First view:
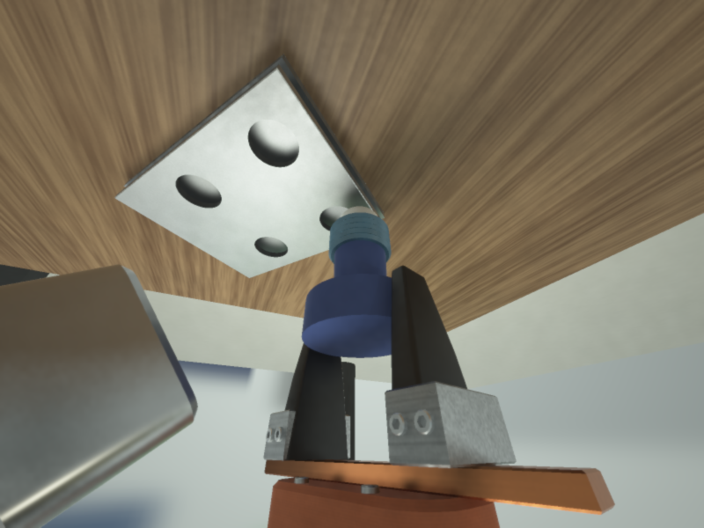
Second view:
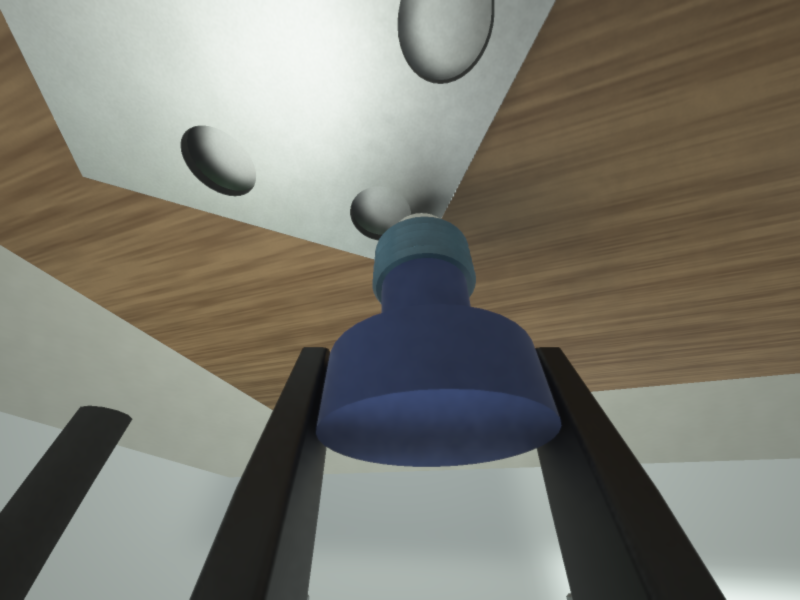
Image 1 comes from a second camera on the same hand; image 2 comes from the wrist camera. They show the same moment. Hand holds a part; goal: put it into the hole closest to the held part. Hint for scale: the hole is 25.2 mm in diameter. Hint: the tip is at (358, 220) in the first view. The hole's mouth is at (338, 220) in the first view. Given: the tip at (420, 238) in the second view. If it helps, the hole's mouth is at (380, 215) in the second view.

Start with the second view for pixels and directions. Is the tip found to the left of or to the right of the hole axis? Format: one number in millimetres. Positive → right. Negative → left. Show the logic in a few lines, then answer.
Tip at (420, 238), hole at (380, 215)
Gap along the axis ≈ 9.6 mm
Pushed straight in, it lands at (419, 224)
Its miss has a component of 39.7 px right
Scale that way ≈ 2.4 px/mm
Offset = 39.7 / 2.4 = 16.5 mm
Answer: 16.5
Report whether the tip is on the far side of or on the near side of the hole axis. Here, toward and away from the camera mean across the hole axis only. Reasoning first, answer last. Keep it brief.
The second view: tip at (420, 238), hole at (380, 215)
The first view: tip at (358, 220), hole at (338, 220)
Let g be the gap along the axis, d the offset away from the second view's camera, and s the offset to the right in the second view
s ≈ 16.5 mm
In the second view it looks 6.2 mm out along the axis: 0.54 g + 0.84 d - 0.1 s = 6.2
In the first view it looks 12.8 mm across the axis (right is positive): 0.78 d + 0.62 s = 12.8
Solving: g = 9.4 mm, d = 3.3 mm
Answer: Far side
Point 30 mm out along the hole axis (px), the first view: (335, 256)
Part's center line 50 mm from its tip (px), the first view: (360, 290)
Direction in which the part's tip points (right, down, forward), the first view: [0.00, -0.81, 0.58]
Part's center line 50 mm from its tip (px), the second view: (428, 344)
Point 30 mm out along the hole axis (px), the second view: (374, 264)
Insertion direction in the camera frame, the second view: [0.03, -0.75, 0.66]
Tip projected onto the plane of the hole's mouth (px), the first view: (359, 209)
